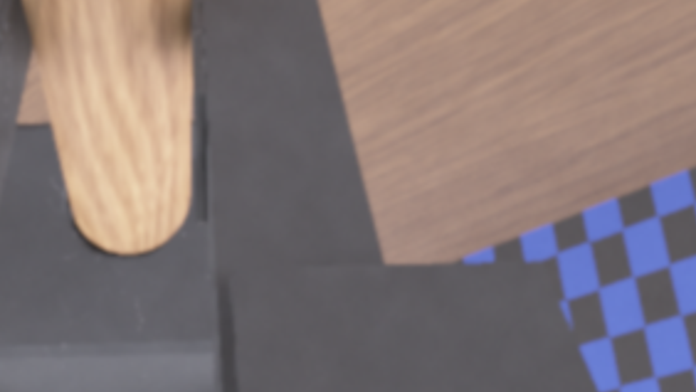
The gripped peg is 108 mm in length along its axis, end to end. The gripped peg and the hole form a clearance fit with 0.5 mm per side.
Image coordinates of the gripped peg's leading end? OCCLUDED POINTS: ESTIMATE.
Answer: (130, 196)

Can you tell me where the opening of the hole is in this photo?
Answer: (124, 197)

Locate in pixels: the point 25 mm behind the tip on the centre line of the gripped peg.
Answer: (125, 149)

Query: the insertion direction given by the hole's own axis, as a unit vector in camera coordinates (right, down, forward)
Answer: [-0.04, 0.49, 0.87]

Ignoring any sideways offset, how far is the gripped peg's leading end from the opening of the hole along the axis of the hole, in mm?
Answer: 16.5 mm

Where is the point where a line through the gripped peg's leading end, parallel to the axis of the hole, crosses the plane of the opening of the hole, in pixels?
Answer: (133, 222)

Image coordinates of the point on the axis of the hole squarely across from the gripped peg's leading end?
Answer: (121, 169)

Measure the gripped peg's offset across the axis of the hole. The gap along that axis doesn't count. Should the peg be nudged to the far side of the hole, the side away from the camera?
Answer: Yes

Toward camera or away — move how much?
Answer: 4.7 mm away from the camera.
